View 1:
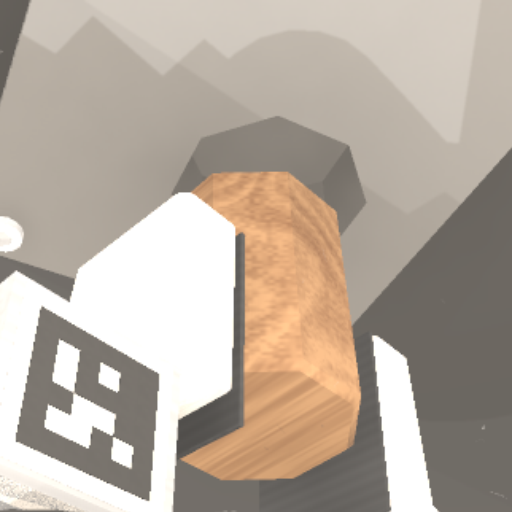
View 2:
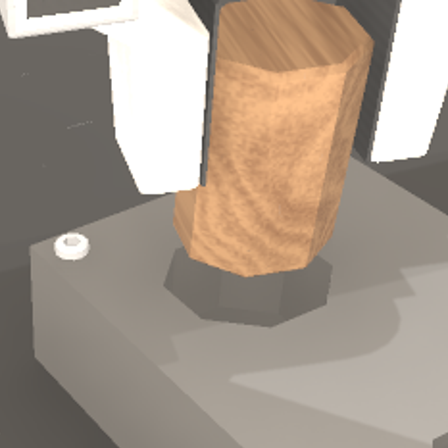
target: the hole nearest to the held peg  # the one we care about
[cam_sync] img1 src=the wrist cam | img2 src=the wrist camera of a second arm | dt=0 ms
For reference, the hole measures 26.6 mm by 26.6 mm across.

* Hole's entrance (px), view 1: (269, 198)
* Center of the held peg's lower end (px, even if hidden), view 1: (250, 235)
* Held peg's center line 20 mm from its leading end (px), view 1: (254, 340)
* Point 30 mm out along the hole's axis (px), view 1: (274, 359)
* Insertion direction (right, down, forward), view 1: [-0.01, -0.80, 0.60]
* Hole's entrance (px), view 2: (247, 276)
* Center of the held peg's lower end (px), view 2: (250, 234)
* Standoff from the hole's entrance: 6.0 mm
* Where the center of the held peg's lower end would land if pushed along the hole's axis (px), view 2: (246, 264)
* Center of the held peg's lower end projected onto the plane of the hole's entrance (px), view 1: (250, 207)

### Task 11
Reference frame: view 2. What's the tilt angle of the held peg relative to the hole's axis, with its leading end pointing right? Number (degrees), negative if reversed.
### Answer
-1.3

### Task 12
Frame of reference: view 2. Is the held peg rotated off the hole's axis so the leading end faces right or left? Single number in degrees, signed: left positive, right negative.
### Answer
1.3

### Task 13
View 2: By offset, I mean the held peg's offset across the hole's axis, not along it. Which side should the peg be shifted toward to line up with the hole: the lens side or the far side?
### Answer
the lens side

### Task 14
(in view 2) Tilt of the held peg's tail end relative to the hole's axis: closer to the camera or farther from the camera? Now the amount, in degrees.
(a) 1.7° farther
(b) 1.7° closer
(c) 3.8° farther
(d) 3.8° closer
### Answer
b

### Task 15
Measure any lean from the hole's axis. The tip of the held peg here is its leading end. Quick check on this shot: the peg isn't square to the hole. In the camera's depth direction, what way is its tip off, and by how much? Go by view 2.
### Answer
Away from the camera, 1.7°

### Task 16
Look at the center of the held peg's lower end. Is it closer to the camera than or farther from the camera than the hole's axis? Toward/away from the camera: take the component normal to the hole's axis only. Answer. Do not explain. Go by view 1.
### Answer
Farther

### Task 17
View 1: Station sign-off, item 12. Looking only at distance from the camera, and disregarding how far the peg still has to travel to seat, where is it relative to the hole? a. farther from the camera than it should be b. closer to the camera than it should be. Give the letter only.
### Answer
a

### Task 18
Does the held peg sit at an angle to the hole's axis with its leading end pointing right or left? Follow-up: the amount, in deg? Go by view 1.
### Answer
1.2° left

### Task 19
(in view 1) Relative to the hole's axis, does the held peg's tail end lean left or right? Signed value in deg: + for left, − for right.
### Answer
-1.2
